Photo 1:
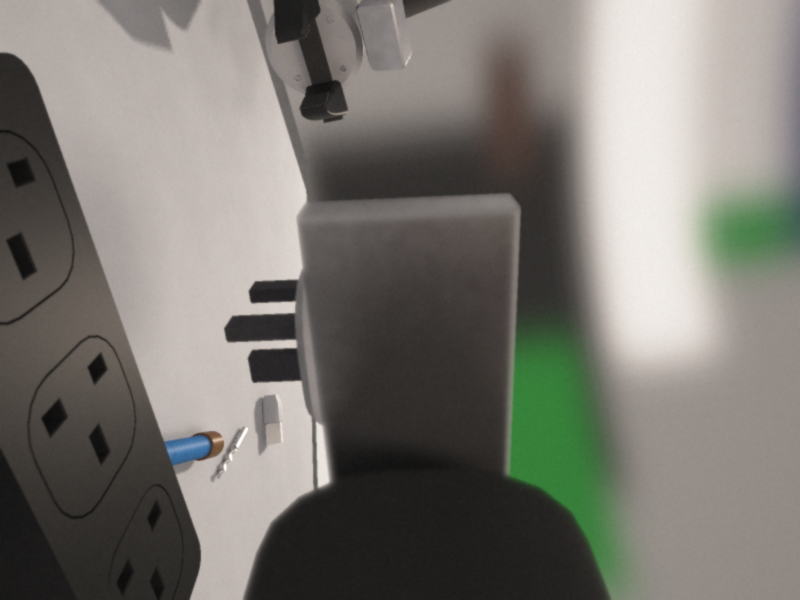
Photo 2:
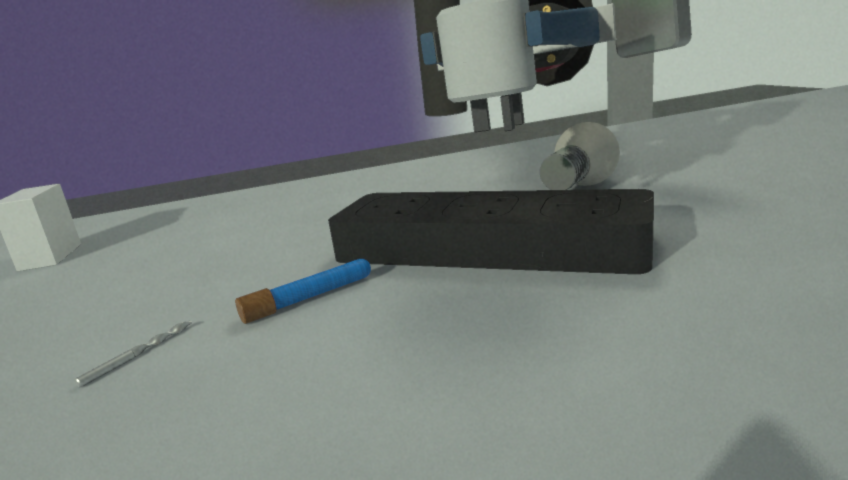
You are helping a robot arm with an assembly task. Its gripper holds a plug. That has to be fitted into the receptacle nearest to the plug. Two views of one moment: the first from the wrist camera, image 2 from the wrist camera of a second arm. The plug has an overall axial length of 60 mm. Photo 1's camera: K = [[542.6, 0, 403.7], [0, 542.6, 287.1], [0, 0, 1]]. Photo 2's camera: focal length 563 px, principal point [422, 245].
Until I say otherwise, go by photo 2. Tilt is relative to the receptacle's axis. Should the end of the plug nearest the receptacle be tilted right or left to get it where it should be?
left
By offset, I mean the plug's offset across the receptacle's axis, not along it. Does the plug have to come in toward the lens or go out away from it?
out
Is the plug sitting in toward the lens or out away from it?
in
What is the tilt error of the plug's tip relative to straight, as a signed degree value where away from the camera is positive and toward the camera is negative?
-4.1°
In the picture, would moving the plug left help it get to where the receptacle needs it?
Yes
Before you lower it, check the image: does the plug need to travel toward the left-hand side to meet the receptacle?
Yes
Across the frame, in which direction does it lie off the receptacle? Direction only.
right
